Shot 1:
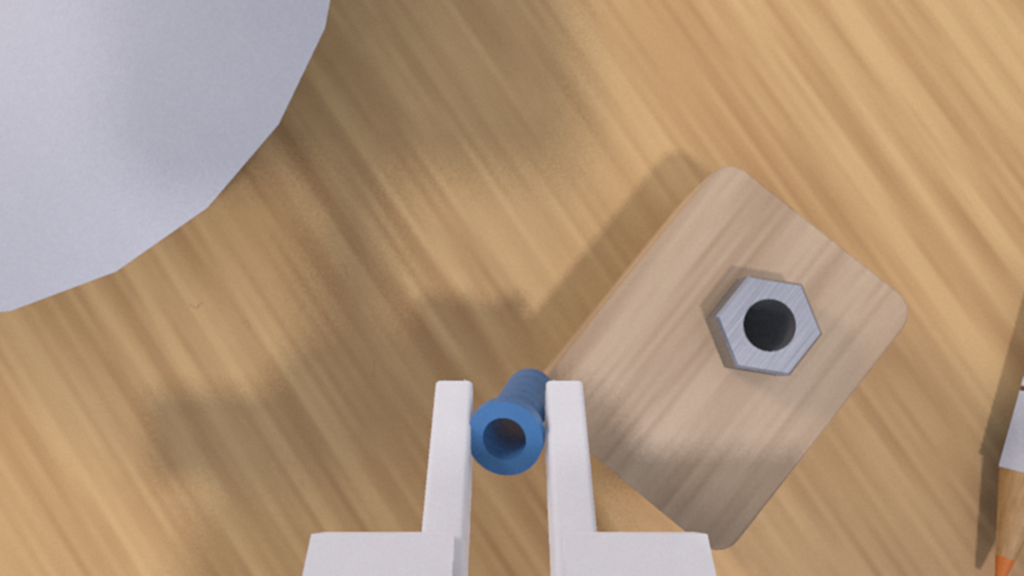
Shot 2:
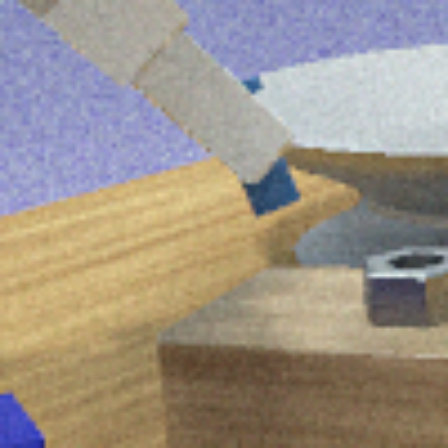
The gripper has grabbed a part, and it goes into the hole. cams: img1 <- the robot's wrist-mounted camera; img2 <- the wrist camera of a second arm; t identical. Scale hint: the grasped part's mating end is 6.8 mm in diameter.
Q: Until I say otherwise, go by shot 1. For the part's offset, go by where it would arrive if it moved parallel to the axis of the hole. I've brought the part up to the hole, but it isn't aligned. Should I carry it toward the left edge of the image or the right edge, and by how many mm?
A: The right edge, 34 mm
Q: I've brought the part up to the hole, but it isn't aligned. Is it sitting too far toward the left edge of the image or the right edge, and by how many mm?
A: The left edge, 34 mm
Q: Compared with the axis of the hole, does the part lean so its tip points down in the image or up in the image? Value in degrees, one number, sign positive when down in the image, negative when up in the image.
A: -16
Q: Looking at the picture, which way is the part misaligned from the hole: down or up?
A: Down
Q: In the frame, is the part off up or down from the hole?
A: down
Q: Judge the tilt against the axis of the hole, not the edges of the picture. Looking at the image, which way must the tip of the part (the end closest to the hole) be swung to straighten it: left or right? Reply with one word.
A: left
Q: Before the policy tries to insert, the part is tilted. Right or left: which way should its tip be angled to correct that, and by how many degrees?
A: Left, 11 degrees
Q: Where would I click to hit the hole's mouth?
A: [769, 325]
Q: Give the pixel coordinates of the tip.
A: [530, 392]
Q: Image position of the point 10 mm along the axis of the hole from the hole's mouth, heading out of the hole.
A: [792, 321]
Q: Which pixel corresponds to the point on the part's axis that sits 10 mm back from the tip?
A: [516, 416]
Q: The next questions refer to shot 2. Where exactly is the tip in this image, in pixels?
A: [278, 207]
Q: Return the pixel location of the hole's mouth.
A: [416, 261]
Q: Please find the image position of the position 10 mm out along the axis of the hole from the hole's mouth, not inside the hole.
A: [411, 184]
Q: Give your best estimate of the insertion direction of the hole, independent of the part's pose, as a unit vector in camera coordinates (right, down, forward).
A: [0.03, 0.97, 0.24]
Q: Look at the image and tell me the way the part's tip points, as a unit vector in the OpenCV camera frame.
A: [0.36, 0.92, 0.16]
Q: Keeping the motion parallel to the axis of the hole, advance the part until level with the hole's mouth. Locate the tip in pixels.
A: [279, 216]
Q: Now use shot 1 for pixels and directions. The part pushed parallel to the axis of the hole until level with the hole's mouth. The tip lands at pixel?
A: [530, 391]
